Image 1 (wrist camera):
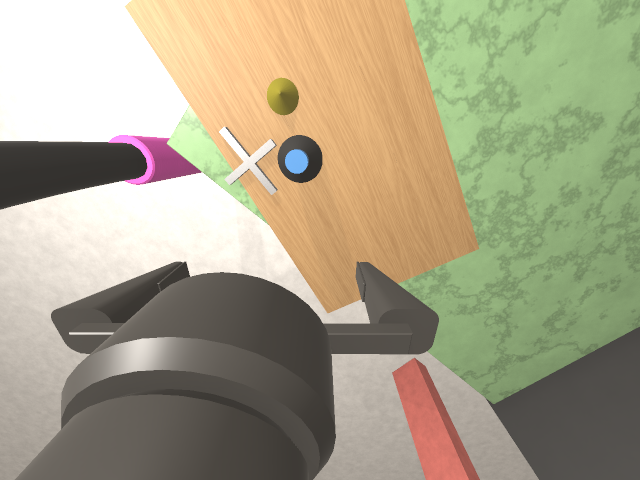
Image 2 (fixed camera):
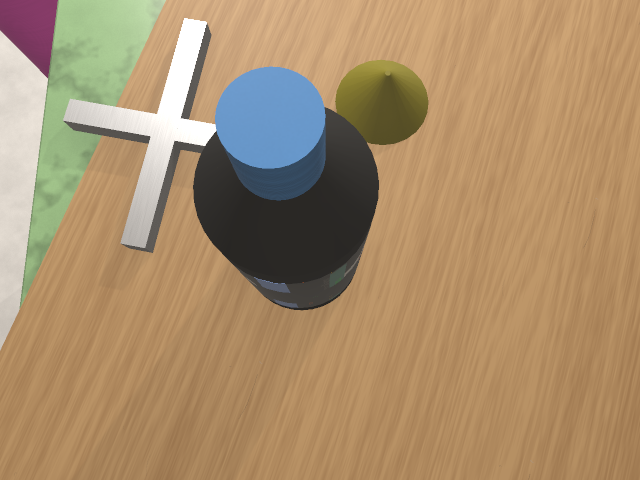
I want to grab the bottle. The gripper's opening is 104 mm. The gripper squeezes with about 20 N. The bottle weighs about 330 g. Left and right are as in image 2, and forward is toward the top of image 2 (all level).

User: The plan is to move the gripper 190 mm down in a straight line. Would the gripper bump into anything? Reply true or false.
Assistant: false
